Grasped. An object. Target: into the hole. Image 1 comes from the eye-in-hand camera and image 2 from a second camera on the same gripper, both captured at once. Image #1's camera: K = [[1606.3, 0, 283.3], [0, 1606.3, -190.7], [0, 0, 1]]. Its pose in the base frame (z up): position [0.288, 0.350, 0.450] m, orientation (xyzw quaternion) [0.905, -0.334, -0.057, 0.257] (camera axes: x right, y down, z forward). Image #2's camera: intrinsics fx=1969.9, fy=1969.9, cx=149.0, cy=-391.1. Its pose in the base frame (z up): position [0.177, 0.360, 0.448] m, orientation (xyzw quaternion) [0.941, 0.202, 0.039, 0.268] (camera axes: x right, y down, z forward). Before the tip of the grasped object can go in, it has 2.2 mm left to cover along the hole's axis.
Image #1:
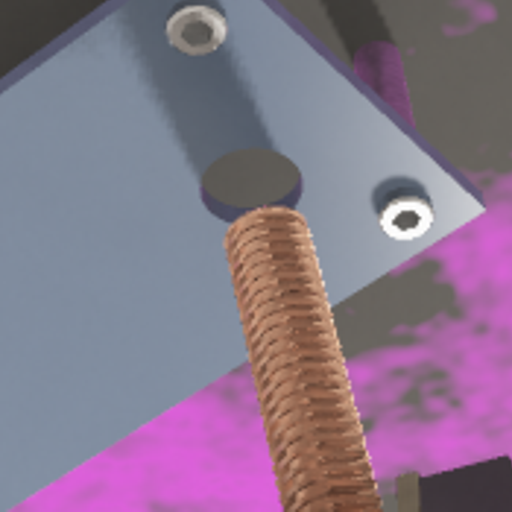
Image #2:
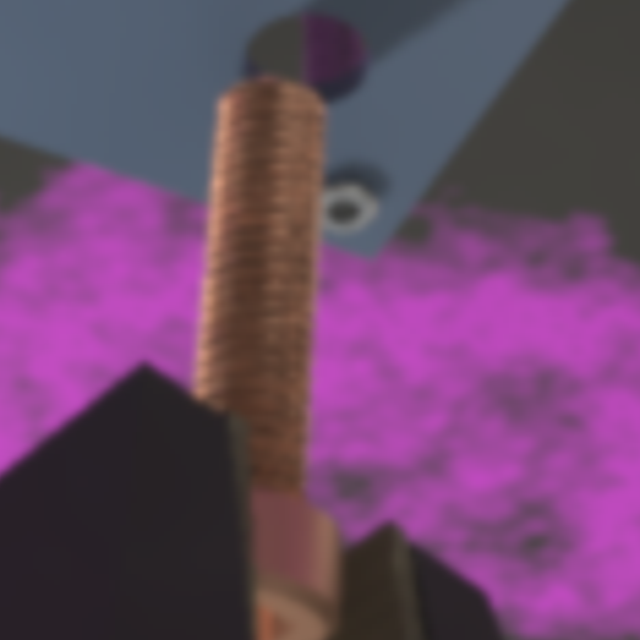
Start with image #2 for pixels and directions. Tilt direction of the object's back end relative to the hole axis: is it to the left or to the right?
left

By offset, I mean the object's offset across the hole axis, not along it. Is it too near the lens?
No

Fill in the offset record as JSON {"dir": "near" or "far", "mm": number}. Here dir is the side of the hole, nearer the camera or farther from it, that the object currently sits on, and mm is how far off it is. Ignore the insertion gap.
{"dir": "far", "mm": 2}

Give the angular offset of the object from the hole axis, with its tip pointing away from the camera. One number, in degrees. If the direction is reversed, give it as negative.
-11

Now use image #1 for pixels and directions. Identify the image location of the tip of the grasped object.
x=265, y=231

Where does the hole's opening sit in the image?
x=251, y=187

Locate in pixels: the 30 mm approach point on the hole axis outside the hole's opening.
x=271, y=469

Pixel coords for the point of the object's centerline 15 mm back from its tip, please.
x=300, y=376

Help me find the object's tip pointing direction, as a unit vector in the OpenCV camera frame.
[-0.20, -0.62, 0.76]

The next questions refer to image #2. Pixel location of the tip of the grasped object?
x=272, y=105

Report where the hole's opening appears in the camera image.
x=307, y=60

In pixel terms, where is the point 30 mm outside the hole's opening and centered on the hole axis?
x=323, y=411

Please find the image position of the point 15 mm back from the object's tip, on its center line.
x=259, y=293

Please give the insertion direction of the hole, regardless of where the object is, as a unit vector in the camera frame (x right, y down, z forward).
[0.04, -0.52, 0.85]

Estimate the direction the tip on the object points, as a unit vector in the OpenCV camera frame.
[0.11, -0.67, 0.73]

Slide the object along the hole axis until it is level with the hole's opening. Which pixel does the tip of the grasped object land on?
x=272, y=84

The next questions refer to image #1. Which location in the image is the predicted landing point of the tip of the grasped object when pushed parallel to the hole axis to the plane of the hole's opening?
x=263, y=214

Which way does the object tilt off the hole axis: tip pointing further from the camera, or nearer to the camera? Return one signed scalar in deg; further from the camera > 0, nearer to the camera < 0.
-9

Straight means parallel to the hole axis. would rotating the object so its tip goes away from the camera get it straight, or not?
yes

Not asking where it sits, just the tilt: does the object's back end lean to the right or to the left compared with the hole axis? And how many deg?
8° right
